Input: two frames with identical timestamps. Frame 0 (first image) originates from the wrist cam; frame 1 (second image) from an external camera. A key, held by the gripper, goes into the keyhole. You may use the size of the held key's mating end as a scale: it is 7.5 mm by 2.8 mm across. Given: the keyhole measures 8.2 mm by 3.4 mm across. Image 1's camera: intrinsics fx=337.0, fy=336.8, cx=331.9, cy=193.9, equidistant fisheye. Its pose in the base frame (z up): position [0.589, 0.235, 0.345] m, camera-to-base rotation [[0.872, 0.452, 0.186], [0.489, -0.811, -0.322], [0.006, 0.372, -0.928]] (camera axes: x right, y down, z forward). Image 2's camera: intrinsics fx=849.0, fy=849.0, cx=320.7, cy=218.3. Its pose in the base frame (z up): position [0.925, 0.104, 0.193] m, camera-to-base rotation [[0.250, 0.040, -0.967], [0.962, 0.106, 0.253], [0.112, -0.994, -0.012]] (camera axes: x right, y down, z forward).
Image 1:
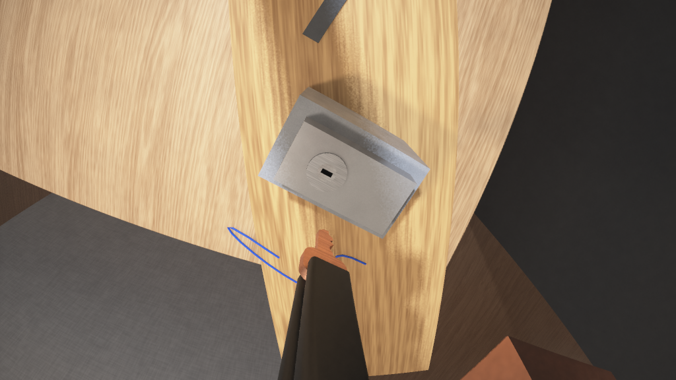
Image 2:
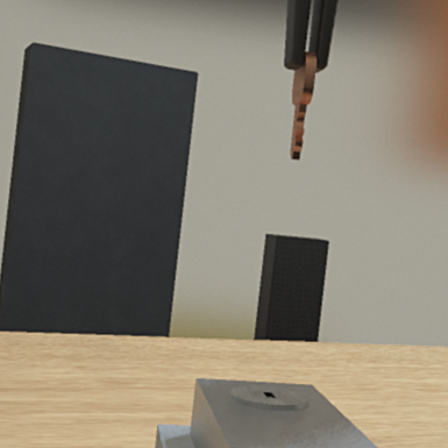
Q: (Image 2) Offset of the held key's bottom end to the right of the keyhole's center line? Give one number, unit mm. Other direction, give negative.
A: 0
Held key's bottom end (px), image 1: (324, 232)
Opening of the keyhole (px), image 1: (326, 172)
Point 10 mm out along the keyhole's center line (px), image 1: (326, 177)
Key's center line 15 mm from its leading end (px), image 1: (324, 249)
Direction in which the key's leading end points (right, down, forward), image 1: [0.00, -0.38, 0.93]
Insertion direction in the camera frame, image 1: [-0.01, -0.37, 0.93]
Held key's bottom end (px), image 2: (295, 159)
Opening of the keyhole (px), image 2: (269, 395)
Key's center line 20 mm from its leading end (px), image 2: (301, 104)
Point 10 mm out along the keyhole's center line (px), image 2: (272, 367)
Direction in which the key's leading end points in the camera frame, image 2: [-0.11, 0.99, 0.02]
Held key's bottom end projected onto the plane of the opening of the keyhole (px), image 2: (268, 395)
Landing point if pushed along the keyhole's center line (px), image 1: (326, 173)
